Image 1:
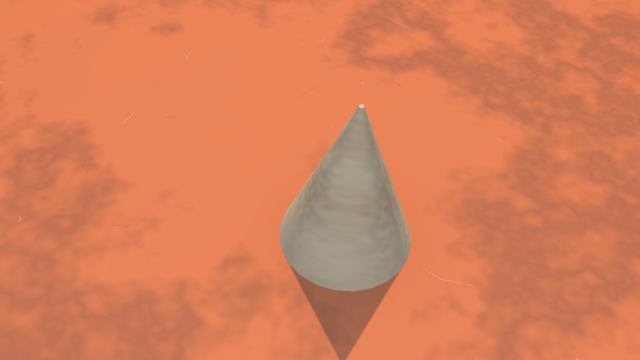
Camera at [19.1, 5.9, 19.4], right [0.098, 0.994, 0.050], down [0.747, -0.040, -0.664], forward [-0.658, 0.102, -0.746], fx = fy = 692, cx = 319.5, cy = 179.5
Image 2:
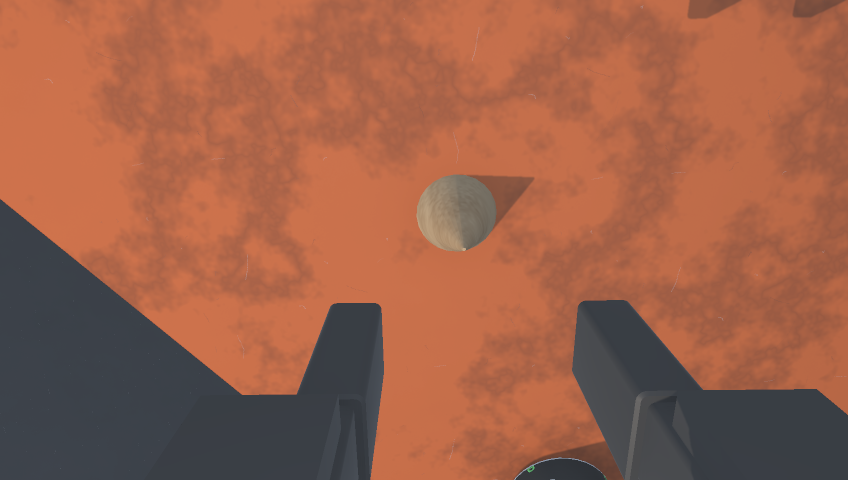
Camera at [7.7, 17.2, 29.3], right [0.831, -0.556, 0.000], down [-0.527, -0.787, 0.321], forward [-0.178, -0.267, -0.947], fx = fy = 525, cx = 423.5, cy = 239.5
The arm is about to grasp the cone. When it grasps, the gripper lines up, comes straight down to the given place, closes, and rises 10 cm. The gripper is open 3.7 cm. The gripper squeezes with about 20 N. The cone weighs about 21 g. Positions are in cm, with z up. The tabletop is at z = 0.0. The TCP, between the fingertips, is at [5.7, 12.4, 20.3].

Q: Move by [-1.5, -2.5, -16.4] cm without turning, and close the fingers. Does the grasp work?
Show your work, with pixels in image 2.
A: Open fingertips: [411, 229] and [484, 228]
Their height above the table: 3.9 cm
Way in: clear.
The fingers overlap it by 2.2 cm from their tips.
Width at the pads: 1.6 cm
Once gripped, the pads press on it about 20° from head-on.
Weight: about 21 g
Center of mass: [458, 221], 0.2 cm horizontally from the middle of where it's gripped
The pads can hold that.
Answer: Yes.

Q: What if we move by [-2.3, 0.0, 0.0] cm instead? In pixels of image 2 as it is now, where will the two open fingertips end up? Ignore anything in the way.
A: [289, 396] and [473, 394]

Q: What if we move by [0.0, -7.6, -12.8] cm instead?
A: [497, 321] and [577, 321]
